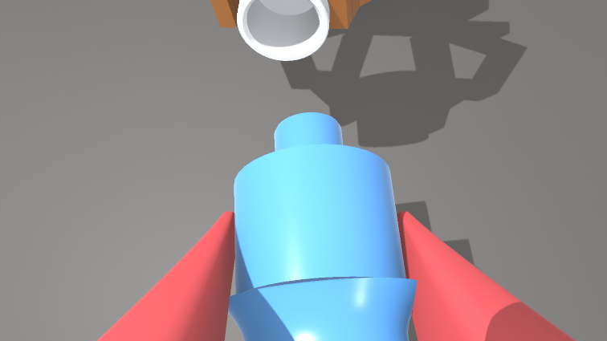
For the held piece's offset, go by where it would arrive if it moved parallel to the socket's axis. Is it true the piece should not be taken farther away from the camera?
Yes
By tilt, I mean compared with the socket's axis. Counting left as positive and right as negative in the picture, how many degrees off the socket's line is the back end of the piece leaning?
-8°
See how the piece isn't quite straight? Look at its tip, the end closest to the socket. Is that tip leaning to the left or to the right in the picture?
Left
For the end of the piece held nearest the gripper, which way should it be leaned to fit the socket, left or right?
left
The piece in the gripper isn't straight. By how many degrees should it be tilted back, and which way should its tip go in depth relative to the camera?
4°, tip away from the camera
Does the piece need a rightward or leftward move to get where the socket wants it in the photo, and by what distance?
Leftward, 9 mm
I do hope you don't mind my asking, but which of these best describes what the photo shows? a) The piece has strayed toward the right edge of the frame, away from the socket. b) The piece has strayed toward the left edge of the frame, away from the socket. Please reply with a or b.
a
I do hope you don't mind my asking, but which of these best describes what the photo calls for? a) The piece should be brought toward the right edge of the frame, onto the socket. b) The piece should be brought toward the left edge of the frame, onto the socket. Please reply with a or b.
b
